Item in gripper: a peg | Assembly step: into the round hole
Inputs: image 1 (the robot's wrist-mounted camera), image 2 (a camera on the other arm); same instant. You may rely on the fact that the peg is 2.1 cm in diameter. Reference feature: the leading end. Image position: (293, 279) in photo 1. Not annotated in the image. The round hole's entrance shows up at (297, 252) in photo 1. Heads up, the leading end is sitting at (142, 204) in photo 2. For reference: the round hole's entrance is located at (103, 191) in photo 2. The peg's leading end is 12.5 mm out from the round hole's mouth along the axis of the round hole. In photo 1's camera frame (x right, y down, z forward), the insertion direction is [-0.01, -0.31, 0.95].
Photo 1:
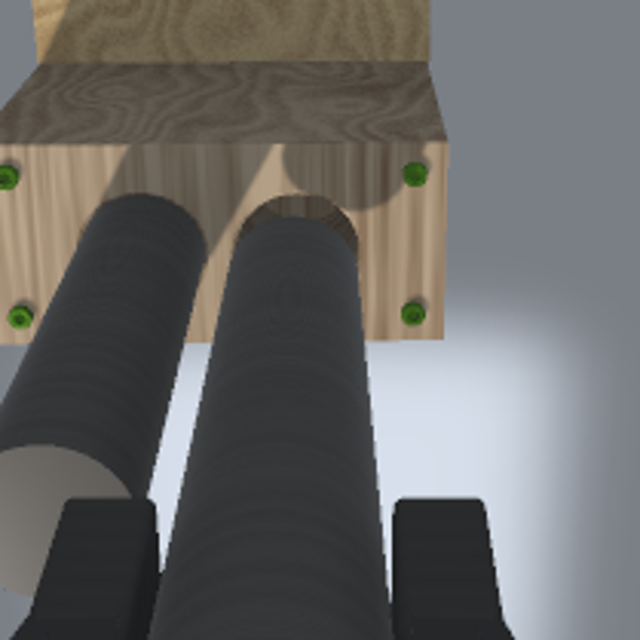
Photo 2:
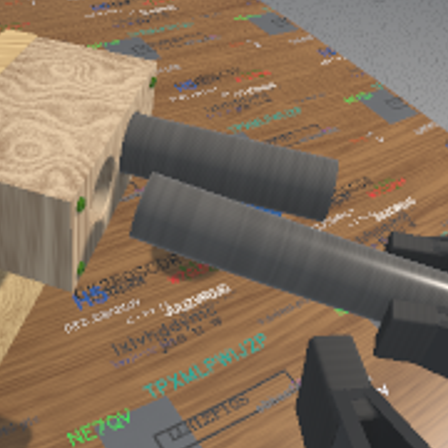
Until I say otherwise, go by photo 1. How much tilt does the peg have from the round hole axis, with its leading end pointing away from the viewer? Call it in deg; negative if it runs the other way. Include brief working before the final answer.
Leading end at (293, 279)
50 mm back along its center line: (284, 433)
If it were straight, that would be at (278, 476)
The difference has a component of 41.0 px toward the viewer
At about 7.21 px/mm, that's 41.0 / 7.21 = 5.7 mm
Its tail end leans asin(5.7 / 50) = 7° that way, so its leading end points away from the viewer
Answer: 7

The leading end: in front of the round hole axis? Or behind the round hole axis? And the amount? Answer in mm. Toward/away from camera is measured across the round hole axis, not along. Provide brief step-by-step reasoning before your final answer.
Photo 1: leading end at (293, 279), round hole at (297, 252)
Photo 2: leading end at (142, 204), round hole at (103, 191)
Let g be the gap along the axis, d the offset away from photo 1's camera, and s the offset to the right in photo 1
s ≈ -0.5 mm
In photo 1 it looks 4.3 mm out along the axis: 0.44 g + 0.9 d = 4.3
In photo 2 it looks 12.5 mm out along the axis: 0.97 g - 0.15 d - 0.19 s = 12.5
Solving: g = 12.6 mm, d = -1.4 mm
Answer: 1.4 mm in front

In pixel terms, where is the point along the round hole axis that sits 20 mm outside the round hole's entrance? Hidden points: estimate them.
(293, 310)

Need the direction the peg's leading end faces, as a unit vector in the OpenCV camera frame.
[-0.02, -0.20, 0.98]

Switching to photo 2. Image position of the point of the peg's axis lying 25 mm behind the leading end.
(219, 232)

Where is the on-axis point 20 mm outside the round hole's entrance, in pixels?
(165, 208)

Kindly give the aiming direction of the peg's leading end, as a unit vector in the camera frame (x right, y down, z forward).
[-0.94, -0.32, 0.14]

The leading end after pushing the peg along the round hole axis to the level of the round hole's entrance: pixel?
(103, 194)

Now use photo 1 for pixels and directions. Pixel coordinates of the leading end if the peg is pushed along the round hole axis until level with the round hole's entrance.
(295, 244)

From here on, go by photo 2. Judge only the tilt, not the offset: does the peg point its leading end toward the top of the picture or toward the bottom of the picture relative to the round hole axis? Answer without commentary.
up

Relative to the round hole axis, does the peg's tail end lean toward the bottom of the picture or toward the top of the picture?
down

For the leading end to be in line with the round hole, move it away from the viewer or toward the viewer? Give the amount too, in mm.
1.3 mm toward

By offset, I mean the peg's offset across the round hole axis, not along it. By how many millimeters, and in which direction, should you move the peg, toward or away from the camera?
1.3 mm toward the camera
